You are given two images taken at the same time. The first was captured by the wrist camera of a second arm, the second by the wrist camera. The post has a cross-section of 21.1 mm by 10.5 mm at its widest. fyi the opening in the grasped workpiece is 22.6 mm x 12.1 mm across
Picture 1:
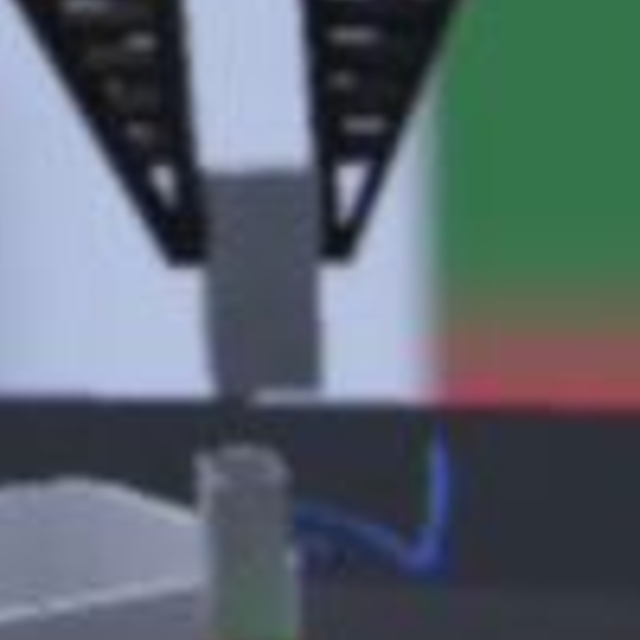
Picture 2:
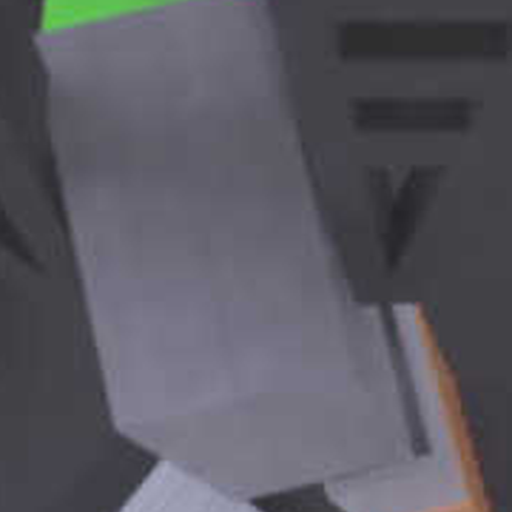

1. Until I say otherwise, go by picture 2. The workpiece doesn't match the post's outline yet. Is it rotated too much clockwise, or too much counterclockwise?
It's rotated too much clockwise.
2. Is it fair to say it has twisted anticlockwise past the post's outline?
No
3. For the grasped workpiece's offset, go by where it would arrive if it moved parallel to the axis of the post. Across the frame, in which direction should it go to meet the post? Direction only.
right
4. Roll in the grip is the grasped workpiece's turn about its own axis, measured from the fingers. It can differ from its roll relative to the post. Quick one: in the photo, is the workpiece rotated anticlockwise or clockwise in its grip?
It's rotated anticlockwise in its grip.
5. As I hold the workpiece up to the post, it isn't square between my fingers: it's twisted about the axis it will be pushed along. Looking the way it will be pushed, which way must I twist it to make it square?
Clockwise
